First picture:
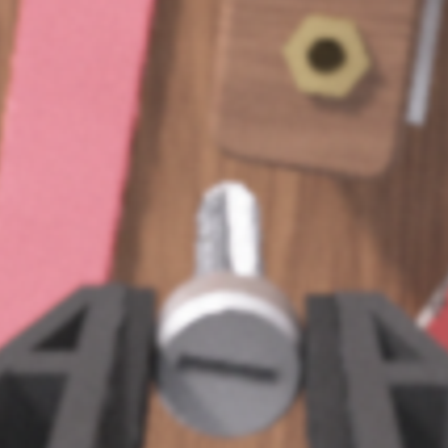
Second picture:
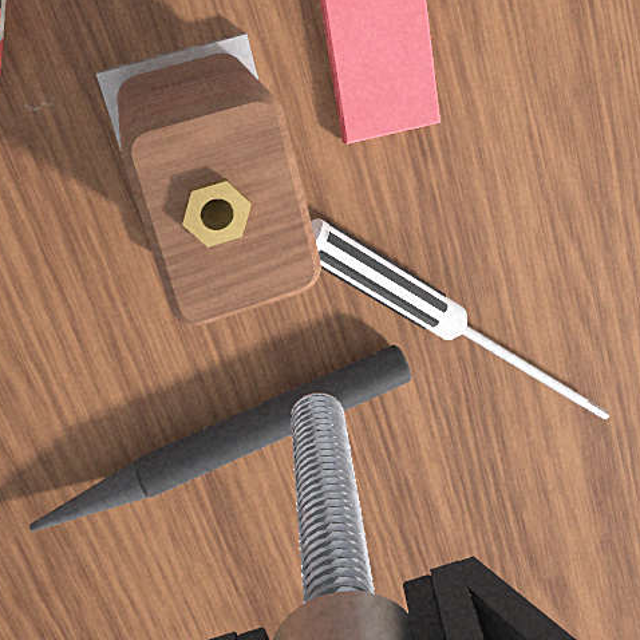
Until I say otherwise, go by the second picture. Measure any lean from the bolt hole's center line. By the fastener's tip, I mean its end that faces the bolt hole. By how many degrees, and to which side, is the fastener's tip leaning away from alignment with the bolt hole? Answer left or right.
10 degrees, right
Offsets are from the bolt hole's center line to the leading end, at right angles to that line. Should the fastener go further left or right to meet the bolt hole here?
left
